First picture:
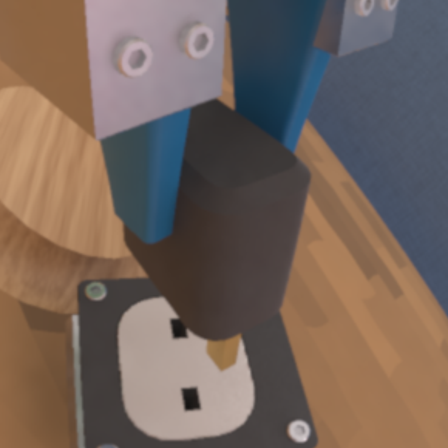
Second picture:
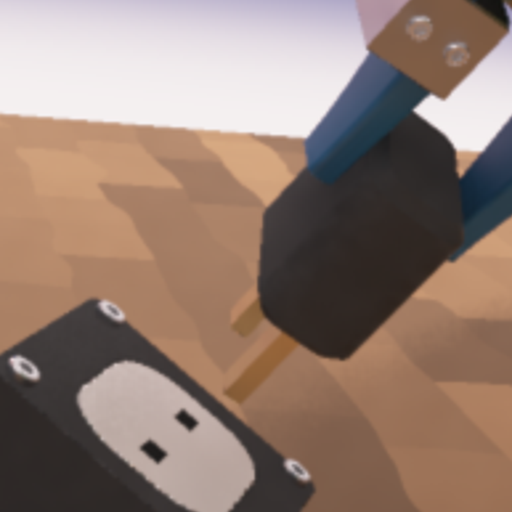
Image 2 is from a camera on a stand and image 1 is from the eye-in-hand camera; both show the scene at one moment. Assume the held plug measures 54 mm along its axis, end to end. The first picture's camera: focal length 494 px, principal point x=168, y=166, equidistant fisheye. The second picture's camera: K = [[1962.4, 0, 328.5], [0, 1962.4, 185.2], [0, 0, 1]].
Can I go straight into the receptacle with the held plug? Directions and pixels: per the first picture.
Not yet. Tilt the held plug's rear end 7° right and 6° to the near side, pivoting on its tip. Turn it 21° clockwise, as seen from its rear end. Then slide it straight in.
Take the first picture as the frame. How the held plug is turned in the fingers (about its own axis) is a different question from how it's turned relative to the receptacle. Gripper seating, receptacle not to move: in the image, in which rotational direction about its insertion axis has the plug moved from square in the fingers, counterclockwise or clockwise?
Clockwise
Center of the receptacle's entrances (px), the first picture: x=184, y=362
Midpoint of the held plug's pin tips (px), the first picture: x=195, y=327
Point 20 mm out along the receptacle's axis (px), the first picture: x=194, y=327
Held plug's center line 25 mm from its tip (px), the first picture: x=199, y=253
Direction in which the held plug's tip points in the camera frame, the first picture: [0.00, 0.83, 0.56]
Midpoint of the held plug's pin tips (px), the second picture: x=234, y=357
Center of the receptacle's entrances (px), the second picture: x=170, y=435
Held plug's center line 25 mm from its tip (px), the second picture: x=318, y=268
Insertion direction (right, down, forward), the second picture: [-0.62, 0.75, 0.24]
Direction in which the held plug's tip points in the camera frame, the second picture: [-0.63, 0.67, 0.38]
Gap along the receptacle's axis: 20 mm
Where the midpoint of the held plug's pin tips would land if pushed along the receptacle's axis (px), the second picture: x=169, y=434
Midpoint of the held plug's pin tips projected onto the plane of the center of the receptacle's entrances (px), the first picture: x=185, y=362
